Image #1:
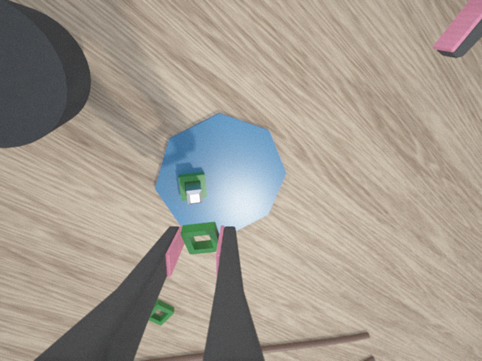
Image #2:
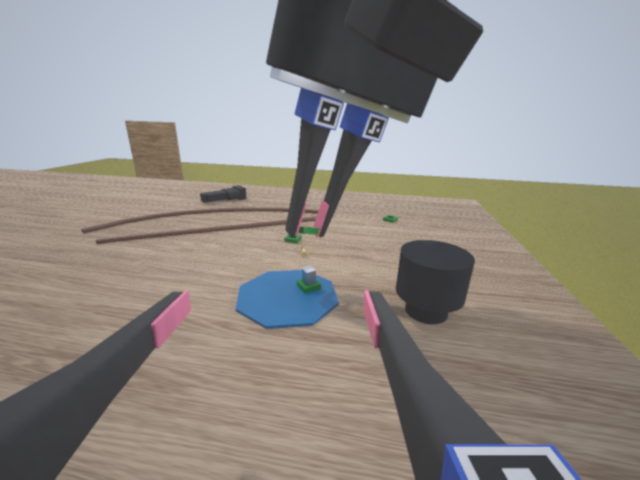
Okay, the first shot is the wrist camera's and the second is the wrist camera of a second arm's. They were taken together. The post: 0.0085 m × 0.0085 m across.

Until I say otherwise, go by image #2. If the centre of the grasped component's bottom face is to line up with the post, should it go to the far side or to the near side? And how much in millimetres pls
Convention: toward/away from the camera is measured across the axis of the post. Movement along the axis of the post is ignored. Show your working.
Image #2: leading end at [305, 233], post at [308, 267]
Image #1: leading end at [202, 234], post at [194, 198]
Let g be the gap along the axis, d the offset away from image #2's camera, and s the offset to the right in image #2
s ≈ -3.2 mm
In image #2 it looks 26.5 mm out along the axis: 0.88 g + 0.47 d = 26.5
In image #1 it looks 17.3 mm out along the axis: 0.46 g + 0.76 d - 0.45 s = 17.3
Solving: g = 28.0 mm, d = 3.9 mm
So: near side, 3.9 mm
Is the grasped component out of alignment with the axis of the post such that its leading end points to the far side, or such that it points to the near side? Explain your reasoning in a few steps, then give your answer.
If it were straight, the grasped component would be seen about 68° from end-on
It's seen about 87° from end-on
Its back end leans 87 - 68 = 19° to the far side, so its leading end points to the near side
So: near side
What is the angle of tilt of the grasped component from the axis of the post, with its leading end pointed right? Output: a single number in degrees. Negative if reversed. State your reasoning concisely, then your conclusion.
Leading end at [305, 233]
10 mm back along its center line: [306, 220]
If it were straight, that would be at [305, 221]
The difference has a component of 1.1 px right
At about 1.29 px/mm, that's 1.1 / 1.29 = 0.9 mm
Its back end leans asin(0.9 / 10) = 5° that way, so its leading end points left
So: -5
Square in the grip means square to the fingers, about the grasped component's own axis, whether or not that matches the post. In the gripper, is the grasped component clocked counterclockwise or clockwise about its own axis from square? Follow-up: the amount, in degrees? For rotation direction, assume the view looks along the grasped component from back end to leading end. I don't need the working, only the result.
counterclockwise, 9°
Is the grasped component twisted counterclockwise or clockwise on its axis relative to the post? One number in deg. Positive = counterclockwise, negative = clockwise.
9
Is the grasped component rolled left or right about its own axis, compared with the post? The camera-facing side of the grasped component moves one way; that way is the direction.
right
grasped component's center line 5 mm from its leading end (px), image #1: [201, 242]
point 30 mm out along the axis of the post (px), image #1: [199, 228]
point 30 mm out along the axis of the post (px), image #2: [309, 232]
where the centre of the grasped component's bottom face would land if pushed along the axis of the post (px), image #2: [304, 265]
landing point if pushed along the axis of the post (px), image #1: [197, 205]
